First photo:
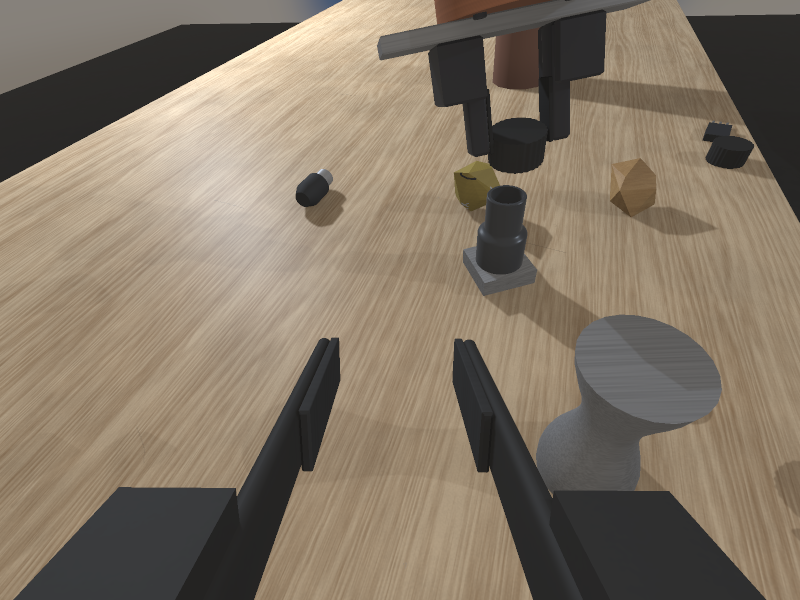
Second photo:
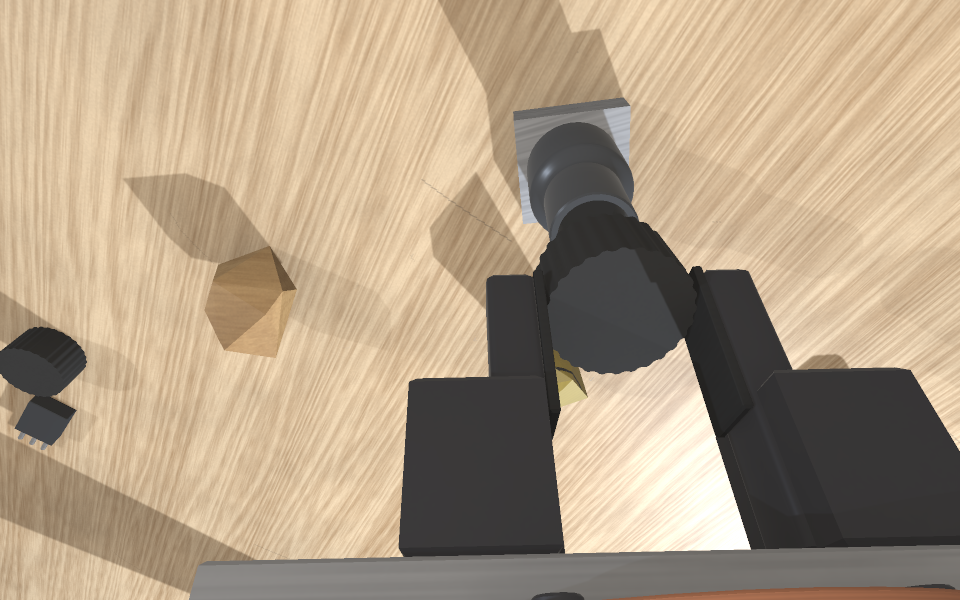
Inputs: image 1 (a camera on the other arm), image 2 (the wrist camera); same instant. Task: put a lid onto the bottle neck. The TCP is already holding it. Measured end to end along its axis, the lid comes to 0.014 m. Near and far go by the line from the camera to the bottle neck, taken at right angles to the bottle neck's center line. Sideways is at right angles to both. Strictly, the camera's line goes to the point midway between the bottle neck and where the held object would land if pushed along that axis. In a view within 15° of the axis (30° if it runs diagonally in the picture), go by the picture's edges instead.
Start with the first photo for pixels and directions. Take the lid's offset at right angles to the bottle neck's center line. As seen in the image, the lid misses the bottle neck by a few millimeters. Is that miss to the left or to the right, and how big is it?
To the right, 2 mm
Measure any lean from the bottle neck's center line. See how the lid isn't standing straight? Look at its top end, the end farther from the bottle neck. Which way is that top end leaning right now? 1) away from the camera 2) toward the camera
2
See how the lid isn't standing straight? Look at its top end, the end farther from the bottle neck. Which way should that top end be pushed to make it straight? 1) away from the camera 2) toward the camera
1
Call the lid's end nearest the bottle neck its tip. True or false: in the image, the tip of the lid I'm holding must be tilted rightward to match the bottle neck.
False
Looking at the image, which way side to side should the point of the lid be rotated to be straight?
Left
